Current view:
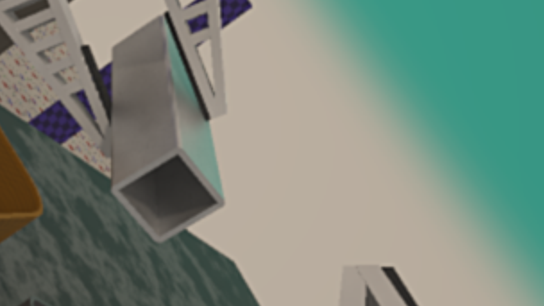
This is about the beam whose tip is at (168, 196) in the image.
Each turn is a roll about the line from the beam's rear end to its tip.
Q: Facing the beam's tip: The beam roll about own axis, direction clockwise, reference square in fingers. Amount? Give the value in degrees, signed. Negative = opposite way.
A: -12

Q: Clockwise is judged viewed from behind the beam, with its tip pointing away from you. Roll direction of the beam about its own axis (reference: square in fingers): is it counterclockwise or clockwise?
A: clockwise
